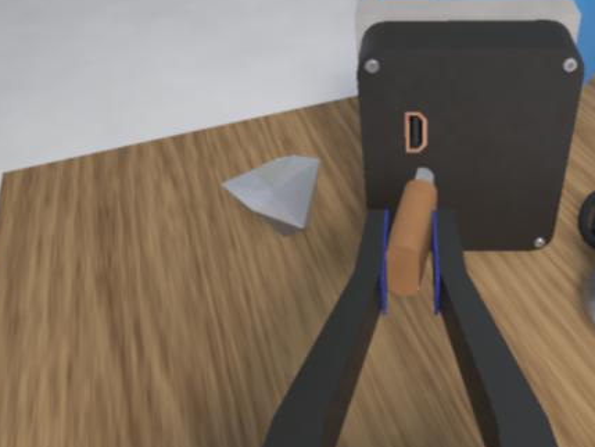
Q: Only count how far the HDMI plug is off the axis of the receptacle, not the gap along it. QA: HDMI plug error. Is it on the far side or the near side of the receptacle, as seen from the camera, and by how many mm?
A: Near side, 3.6 mm

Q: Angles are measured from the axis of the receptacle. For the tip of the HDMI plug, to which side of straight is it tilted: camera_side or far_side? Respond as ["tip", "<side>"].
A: ["tip", "far_side"]

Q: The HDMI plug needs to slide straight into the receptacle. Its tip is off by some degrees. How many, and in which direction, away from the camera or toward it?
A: 3 degrees, away from the camera.

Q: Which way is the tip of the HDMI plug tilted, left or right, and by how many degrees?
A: Right, 10 degrees

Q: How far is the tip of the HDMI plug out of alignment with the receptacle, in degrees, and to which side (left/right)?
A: 10 degrees, right

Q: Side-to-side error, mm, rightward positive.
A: 3.1 mm

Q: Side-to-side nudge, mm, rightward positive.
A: -3.1 mm
